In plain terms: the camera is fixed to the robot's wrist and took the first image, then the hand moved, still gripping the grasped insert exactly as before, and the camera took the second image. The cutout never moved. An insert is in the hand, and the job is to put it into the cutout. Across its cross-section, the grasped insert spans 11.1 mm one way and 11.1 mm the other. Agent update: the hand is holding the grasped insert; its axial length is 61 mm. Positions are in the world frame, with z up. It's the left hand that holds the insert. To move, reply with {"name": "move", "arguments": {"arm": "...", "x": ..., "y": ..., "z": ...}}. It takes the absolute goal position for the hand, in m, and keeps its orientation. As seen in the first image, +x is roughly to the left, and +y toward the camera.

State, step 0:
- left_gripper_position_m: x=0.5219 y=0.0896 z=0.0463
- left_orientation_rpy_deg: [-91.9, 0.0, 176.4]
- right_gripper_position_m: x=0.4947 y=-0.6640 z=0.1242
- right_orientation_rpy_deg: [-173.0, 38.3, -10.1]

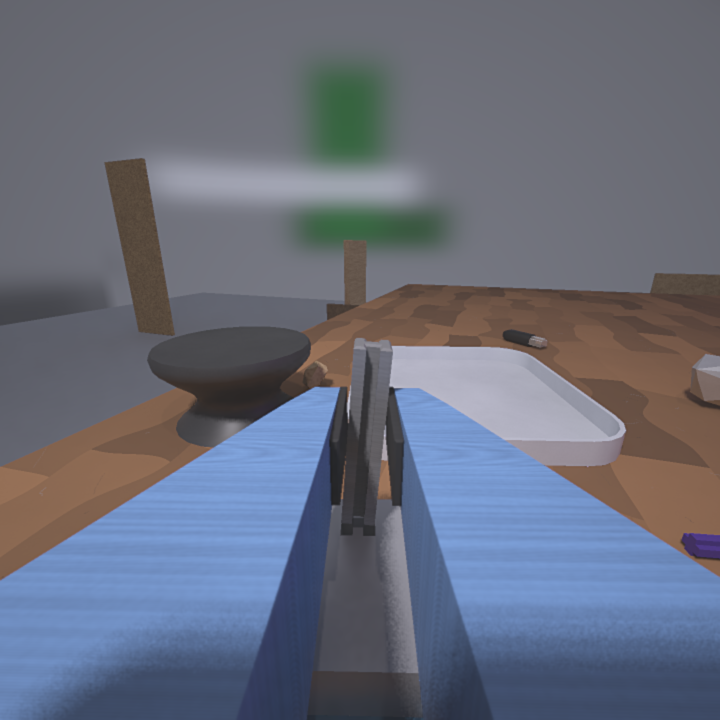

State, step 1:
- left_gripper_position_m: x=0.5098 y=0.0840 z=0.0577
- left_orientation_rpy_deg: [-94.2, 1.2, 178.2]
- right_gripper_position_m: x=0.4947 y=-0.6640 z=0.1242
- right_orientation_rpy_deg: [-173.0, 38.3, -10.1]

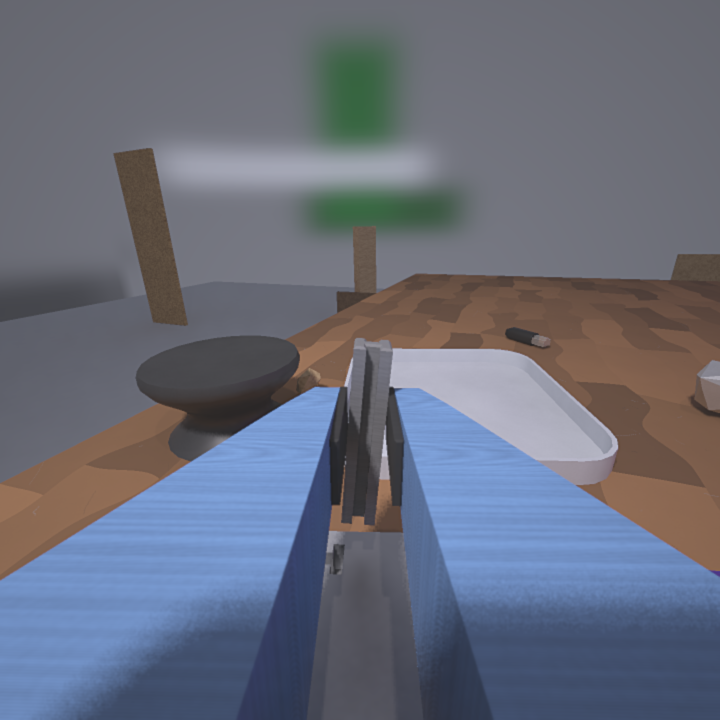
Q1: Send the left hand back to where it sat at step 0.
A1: {"name": "move", "arguments": {"arm": "left", "x": 0.5219, "y": 0.0896, "z": 0.0463}}

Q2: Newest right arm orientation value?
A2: [-173.0, 38.3, -10.1]
